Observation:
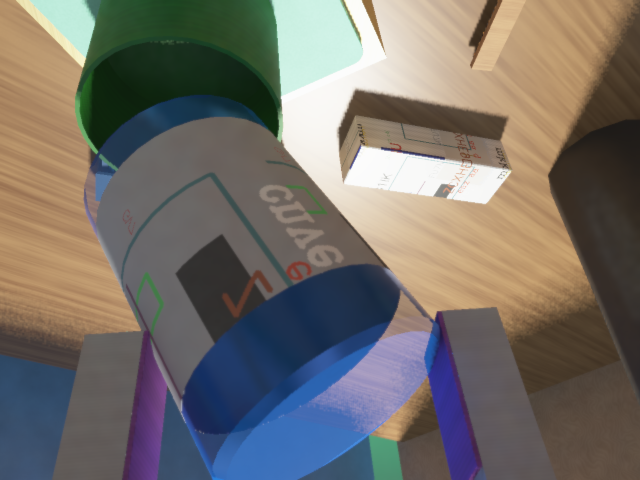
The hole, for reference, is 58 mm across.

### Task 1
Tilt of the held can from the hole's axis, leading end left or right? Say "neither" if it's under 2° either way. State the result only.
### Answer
Left
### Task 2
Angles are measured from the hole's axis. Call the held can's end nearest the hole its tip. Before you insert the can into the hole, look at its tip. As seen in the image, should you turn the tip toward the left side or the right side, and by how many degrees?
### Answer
The right side, 25 degrees
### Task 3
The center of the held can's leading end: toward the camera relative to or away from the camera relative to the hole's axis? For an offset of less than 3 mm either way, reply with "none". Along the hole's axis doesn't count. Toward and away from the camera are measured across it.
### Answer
Away
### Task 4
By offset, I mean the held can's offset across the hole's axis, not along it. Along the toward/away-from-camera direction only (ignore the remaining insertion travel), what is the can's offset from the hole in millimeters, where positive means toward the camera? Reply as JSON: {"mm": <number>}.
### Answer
{"mm": -5.2}
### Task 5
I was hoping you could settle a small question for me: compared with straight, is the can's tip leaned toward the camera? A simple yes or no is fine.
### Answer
No
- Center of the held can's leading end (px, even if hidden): (182, 178)
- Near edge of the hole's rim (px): (189, 42)
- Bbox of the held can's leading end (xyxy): [89, 98, 261, 245]
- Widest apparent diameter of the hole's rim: 201 px
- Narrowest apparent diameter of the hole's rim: 147 px
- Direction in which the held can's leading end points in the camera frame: [-0.53, -0.66, 0.54]
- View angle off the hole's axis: 42°
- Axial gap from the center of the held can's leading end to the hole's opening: 16.5 mm
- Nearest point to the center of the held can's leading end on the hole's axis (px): (179, 165)
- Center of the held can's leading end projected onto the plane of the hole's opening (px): (185, 138)
